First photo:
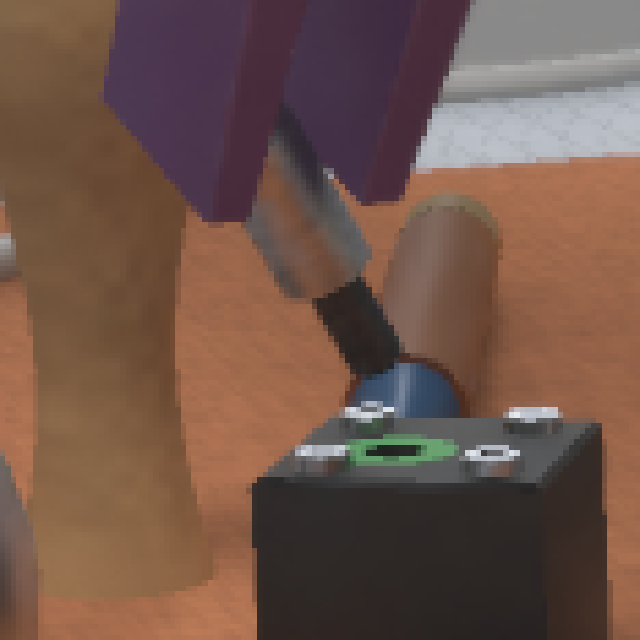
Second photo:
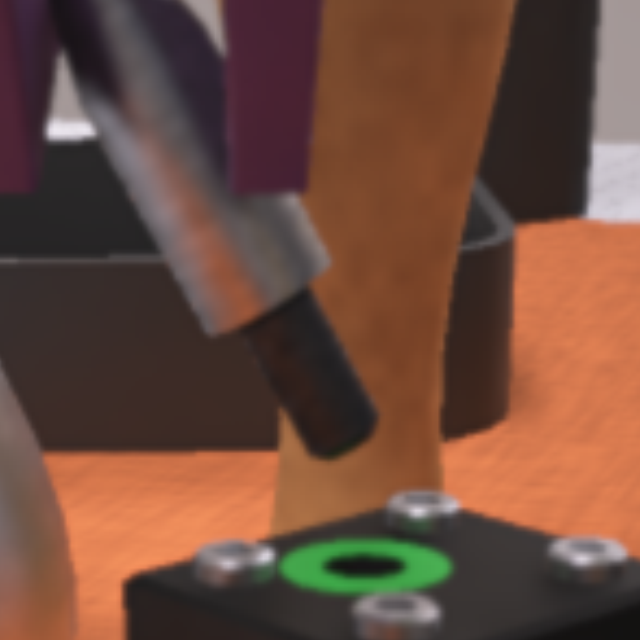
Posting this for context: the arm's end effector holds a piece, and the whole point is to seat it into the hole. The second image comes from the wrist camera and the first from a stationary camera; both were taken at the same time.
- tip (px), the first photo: [380, 365]
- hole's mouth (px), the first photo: [394, 450]
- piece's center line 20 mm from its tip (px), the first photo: [282, 194]
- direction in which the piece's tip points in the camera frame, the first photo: [0.50, 0.81, 0.31]
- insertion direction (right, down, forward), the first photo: [0.06, 0.99, 0.12]
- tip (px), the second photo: [350, 445]
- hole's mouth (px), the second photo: [365, 566]
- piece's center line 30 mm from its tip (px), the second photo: [116, 18]
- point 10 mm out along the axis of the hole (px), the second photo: [366, 420]
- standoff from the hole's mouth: 8 mm
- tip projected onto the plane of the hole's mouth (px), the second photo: [349, 566]
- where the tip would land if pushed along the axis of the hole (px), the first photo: [385, 452]
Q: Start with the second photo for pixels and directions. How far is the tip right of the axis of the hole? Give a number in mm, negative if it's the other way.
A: -1
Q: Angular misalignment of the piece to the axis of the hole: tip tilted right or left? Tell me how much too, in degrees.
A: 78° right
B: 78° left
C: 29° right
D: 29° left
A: C
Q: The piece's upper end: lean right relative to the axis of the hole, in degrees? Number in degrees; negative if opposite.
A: -29
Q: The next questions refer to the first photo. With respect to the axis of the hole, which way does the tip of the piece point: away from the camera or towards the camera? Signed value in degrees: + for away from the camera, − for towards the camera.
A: 17
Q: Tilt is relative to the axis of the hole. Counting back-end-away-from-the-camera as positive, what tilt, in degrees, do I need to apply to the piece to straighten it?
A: 17 degrees
